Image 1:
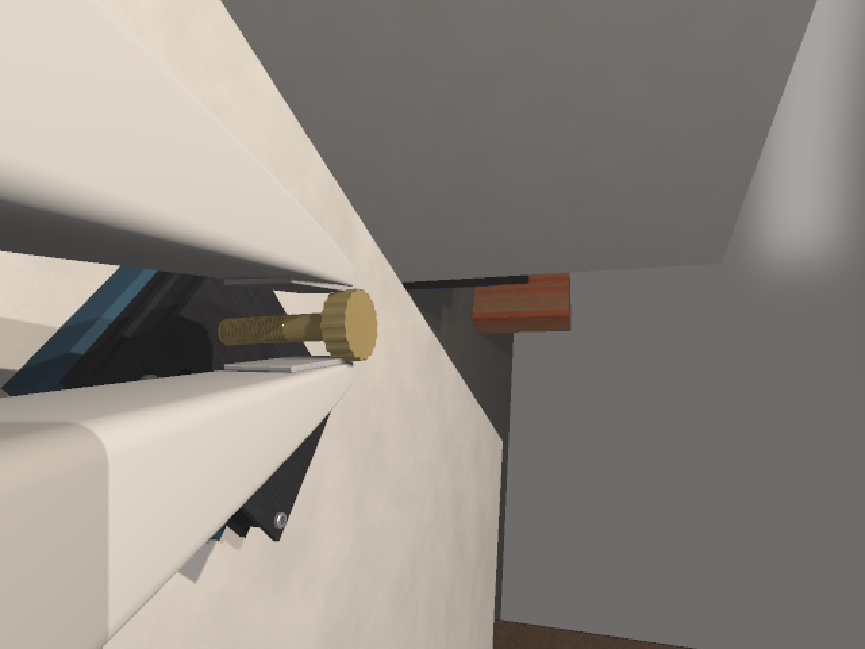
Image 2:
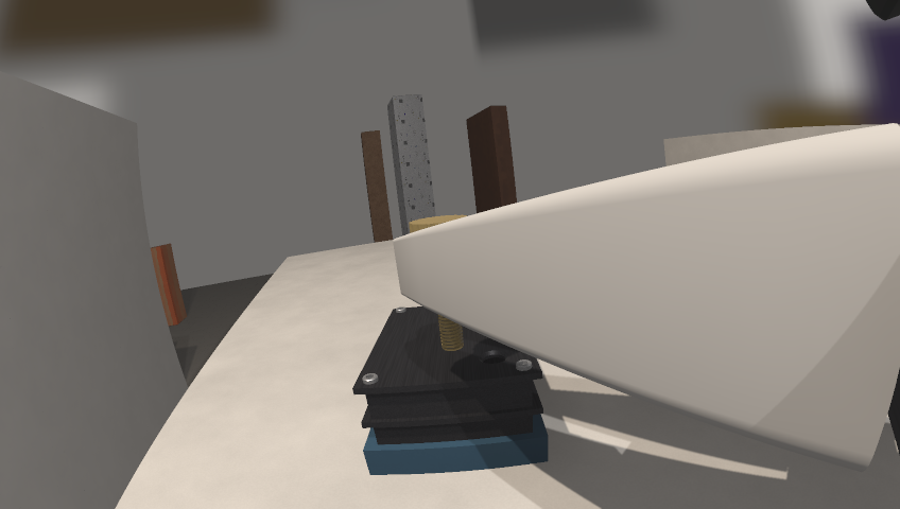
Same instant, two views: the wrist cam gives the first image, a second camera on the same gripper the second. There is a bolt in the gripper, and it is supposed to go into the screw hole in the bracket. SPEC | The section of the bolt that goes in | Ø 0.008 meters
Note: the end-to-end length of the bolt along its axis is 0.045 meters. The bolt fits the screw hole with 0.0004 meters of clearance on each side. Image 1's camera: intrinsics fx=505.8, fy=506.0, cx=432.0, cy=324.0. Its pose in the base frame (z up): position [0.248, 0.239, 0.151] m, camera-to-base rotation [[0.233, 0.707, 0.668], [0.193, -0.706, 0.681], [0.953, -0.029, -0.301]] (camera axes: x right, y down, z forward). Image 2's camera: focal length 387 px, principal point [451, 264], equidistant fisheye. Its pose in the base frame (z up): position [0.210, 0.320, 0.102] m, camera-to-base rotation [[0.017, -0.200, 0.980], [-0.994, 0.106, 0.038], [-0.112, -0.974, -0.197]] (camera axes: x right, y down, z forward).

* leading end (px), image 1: [227, 331]
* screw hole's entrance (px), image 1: [190, 383]
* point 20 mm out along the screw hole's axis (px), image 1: [248, 383]
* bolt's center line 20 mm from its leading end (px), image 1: [284, 328]
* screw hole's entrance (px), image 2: [493, 356]
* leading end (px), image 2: [452, 346]
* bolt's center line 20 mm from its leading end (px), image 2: [446, 292]
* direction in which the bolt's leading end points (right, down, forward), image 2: [0.10, 0.97, 0.23]
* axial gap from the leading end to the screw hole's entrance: 8.7 mm
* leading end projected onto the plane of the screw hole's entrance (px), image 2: [455, 368]
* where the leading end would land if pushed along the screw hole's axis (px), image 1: [203, 332]

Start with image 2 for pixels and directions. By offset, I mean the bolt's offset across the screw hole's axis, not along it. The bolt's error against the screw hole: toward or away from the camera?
Toward

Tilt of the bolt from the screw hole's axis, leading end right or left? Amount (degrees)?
left, 1°

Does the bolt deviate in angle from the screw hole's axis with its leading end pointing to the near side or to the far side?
far side

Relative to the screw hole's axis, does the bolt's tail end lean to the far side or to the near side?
near side

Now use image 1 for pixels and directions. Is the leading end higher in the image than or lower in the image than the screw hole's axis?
higher
